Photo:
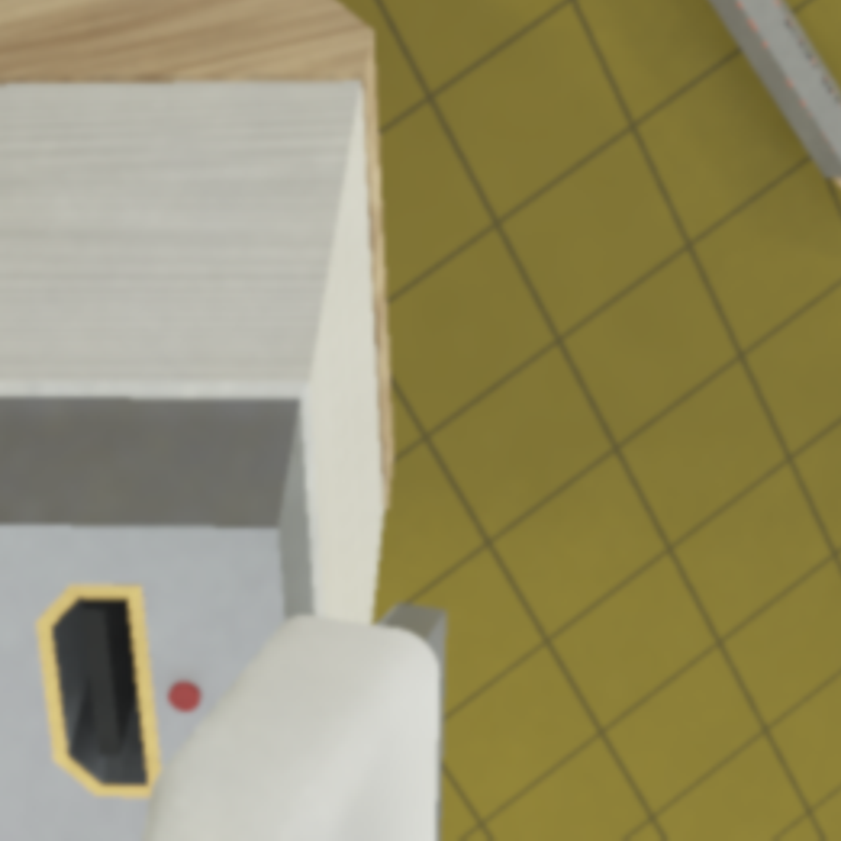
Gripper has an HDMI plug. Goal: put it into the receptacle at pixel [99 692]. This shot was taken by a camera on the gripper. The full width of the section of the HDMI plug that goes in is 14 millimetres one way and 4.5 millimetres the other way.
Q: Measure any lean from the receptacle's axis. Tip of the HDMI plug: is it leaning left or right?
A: Right.
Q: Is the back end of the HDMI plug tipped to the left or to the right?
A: left
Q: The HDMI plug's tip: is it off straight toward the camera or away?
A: Away, by 11°.
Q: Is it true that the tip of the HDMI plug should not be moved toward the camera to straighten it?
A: No
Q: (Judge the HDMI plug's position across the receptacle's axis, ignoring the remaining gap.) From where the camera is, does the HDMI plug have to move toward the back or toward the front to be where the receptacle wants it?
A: back
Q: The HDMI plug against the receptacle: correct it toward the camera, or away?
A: away
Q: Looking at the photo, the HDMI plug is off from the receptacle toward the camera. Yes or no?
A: Yes
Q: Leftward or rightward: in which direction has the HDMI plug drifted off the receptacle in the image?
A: Rightward
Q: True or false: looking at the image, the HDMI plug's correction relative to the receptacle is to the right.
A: False
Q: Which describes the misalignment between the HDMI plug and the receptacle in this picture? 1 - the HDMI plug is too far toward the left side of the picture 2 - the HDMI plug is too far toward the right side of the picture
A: 2
